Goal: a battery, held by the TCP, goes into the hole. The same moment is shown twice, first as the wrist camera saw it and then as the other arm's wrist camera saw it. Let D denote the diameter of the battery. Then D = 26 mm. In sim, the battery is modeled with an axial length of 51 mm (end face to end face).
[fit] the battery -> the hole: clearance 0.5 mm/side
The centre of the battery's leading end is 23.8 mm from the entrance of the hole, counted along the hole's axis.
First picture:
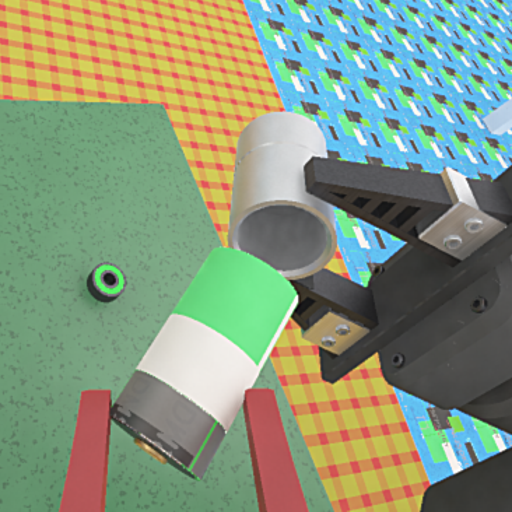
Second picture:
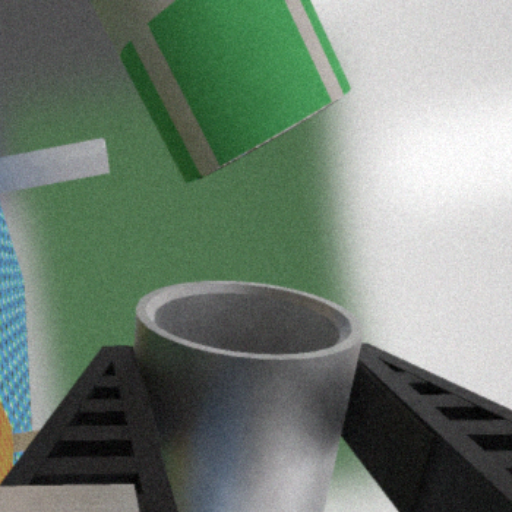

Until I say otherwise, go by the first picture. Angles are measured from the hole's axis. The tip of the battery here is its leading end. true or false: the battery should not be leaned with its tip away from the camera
false

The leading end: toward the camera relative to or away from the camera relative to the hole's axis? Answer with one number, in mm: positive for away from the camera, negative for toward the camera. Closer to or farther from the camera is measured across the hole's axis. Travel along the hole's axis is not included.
-9

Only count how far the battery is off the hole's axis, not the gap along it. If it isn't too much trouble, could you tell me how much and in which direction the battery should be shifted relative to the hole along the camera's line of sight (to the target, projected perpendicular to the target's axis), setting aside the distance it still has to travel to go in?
9 mm away from the camera

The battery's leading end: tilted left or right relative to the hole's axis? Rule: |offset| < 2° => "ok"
right

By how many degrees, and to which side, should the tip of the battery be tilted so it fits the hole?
26.2° to the left

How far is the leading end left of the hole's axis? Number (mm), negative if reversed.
8

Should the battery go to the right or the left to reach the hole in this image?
The right
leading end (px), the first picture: (253, 276)
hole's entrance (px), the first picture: (281, 242)
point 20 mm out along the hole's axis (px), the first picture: (281, 290)
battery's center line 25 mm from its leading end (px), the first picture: (206, 356)
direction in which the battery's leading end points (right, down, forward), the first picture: [0.55, -0.74, 0.39]
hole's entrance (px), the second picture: (245, 313)
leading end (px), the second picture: (264, 140)
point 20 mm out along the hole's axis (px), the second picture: (263, 177)
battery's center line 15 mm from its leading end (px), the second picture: (219, 48)
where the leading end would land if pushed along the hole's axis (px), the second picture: (244, 290)
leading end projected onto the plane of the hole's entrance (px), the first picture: (256, 219)
